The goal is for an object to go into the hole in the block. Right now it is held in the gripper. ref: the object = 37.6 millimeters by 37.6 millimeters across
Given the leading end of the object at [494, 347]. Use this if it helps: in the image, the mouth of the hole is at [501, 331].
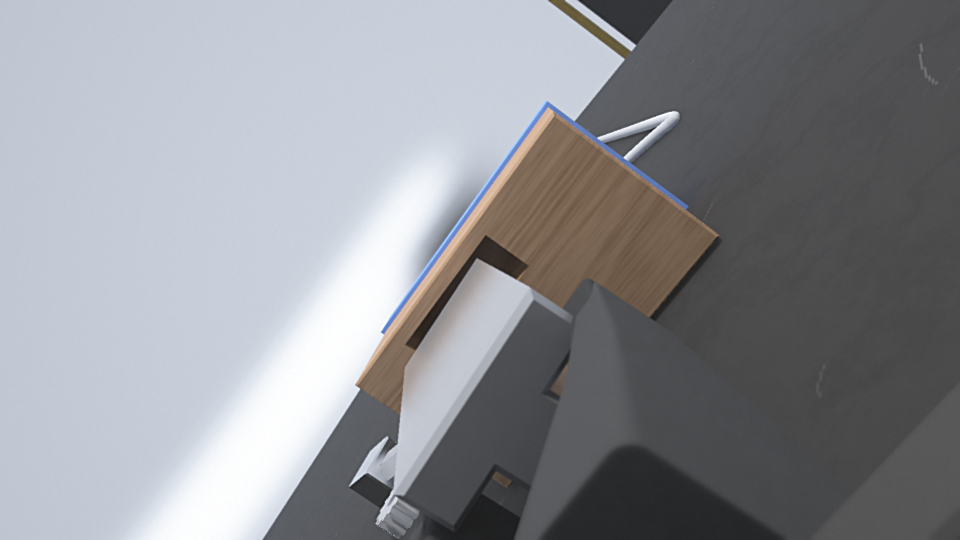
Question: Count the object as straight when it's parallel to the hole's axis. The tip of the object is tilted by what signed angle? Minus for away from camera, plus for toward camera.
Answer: -12°
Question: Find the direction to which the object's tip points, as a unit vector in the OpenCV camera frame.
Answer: [-0.09, -0.06, 0.99]
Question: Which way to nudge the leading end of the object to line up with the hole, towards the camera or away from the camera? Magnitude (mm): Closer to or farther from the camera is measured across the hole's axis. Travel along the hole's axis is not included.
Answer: towards, 3.6 mm
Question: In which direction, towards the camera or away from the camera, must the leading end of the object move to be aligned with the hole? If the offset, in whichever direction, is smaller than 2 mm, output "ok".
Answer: towards
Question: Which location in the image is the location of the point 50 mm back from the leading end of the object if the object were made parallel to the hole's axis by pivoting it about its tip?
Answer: [484, 426]
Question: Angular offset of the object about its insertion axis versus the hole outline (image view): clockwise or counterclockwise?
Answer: counterclockwise
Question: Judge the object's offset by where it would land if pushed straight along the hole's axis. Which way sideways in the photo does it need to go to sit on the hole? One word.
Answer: right
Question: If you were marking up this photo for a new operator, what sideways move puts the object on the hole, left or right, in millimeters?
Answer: Right, 1.6 mm
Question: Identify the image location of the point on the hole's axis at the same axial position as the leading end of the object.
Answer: [501, 336]
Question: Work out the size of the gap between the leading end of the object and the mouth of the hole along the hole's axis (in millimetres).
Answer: 4.2 mm
